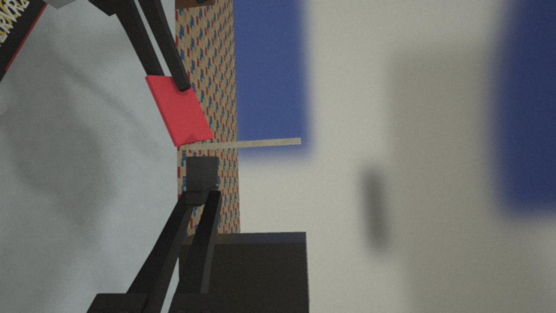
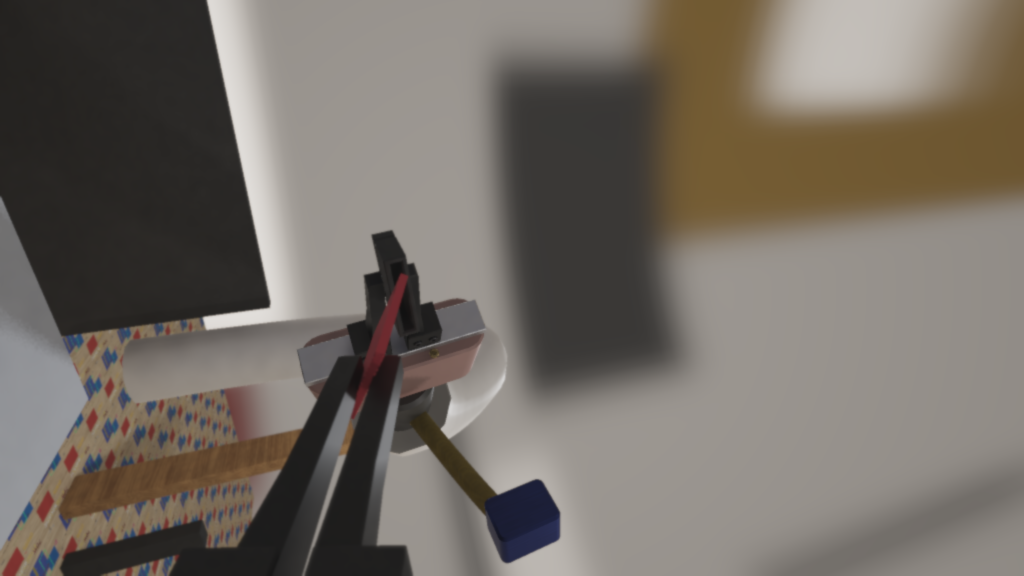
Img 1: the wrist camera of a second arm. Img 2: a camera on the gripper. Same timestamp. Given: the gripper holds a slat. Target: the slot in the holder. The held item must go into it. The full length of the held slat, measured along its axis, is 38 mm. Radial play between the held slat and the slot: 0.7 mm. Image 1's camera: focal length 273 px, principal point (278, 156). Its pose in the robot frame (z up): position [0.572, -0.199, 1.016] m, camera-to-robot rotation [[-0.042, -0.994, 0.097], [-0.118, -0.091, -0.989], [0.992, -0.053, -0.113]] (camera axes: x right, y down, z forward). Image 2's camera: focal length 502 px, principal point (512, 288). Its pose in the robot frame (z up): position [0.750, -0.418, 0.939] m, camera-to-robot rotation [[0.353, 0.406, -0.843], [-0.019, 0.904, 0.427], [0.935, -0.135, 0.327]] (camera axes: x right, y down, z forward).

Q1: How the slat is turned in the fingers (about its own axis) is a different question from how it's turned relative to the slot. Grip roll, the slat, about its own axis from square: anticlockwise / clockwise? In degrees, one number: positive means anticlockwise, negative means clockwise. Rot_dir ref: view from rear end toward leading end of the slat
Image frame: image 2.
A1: -27

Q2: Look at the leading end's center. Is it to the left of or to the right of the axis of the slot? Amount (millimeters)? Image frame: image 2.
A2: 4.7 mm left

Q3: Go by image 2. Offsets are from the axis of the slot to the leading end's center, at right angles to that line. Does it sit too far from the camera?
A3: No.

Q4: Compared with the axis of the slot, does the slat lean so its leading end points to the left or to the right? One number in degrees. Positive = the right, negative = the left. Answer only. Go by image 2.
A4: 23

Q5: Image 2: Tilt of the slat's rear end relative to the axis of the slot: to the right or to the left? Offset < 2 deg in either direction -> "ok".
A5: left

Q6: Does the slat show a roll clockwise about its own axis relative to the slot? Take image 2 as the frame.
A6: yes
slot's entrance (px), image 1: (203, 156)
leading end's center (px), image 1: (195, 141)
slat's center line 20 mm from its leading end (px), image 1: (181, 107)
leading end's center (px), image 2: (390, 305)
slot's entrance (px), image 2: (402, 298)
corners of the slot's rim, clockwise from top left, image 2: (390, 264), (401, 262), (414, 329), (404, 332)
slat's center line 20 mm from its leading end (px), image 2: (378, 344)
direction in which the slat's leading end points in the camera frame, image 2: [-0.01, -0.56, 0.83]
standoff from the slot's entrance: 7.9 mm
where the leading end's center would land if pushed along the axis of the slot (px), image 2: (385, 293)
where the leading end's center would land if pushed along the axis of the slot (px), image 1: (195, 156)

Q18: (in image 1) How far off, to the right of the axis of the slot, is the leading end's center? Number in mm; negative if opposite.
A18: -4.1

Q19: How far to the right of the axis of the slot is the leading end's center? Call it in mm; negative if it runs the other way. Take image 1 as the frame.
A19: -4.1
